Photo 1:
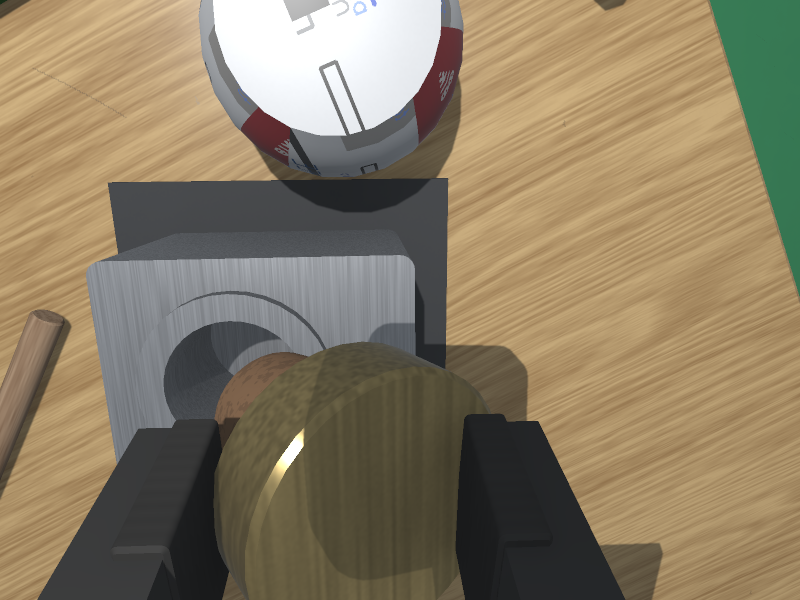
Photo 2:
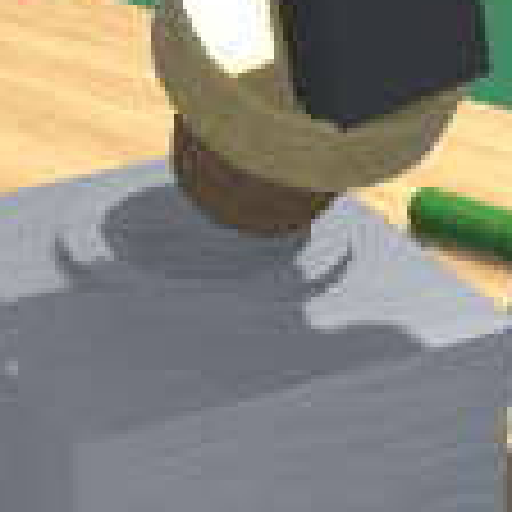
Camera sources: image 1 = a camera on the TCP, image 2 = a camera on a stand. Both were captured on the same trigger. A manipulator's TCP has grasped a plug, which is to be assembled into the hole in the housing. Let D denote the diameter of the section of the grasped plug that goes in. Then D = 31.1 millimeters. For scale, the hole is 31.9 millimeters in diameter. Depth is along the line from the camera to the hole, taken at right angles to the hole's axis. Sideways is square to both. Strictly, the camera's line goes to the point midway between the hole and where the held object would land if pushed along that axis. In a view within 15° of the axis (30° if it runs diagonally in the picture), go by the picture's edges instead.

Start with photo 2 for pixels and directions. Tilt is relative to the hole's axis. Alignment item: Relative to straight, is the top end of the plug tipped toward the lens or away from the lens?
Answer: The top end is tipped 29° toward the lens.

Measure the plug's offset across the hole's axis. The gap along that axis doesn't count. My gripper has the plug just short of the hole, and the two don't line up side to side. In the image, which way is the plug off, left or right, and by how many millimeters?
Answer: Right, 6.8 mm

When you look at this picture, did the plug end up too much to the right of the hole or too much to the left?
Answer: right

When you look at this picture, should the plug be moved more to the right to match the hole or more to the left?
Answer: left

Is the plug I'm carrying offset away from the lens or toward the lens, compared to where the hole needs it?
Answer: It's offset toward the lens.

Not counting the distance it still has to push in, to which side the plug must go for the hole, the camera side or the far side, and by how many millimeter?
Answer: To the far side, 9.4 mm.

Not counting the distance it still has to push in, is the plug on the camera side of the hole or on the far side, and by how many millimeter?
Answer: On the camera side, 9.4 mm.

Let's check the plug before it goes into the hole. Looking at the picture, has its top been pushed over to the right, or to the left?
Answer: Right
